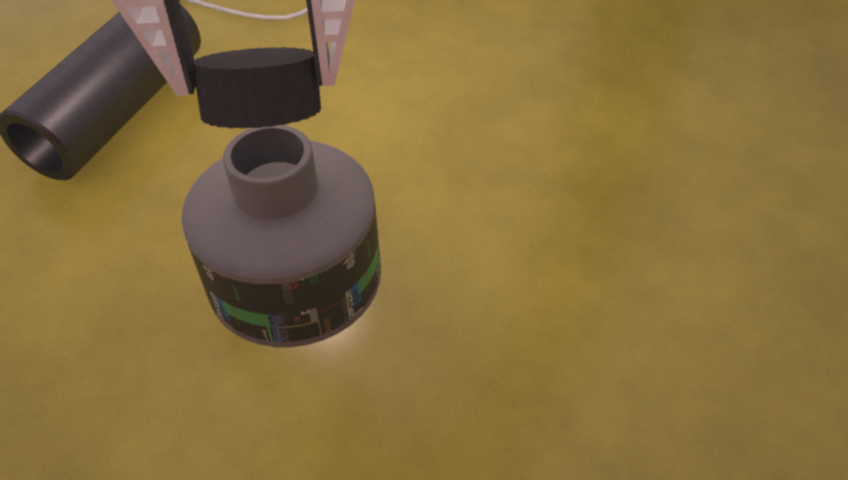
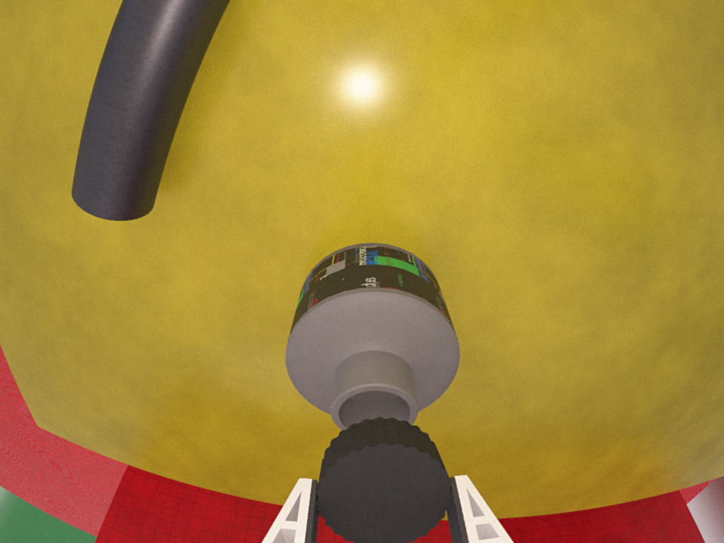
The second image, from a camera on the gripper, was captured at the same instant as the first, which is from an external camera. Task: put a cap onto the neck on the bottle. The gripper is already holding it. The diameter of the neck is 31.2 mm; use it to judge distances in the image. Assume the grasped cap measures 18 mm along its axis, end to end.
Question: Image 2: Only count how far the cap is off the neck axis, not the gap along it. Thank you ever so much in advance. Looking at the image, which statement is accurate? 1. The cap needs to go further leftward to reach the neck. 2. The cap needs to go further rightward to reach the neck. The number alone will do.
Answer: 1

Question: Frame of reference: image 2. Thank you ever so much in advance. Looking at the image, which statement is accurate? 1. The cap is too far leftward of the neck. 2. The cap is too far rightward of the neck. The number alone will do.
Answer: 2

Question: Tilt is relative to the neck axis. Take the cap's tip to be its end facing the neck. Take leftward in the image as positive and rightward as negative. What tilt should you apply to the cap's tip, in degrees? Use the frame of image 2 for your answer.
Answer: -2°

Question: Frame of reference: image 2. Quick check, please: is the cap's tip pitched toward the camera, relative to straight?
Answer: No

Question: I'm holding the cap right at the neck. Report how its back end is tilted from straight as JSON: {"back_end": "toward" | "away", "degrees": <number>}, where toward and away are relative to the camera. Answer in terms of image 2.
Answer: {"back_end": "toward", "degrees": 26}

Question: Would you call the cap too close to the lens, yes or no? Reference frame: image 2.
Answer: No

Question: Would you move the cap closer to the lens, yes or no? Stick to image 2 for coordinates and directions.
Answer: Yes

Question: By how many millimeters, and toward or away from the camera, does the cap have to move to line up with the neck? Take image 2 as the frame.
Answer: 4.1 mm toward the camera.
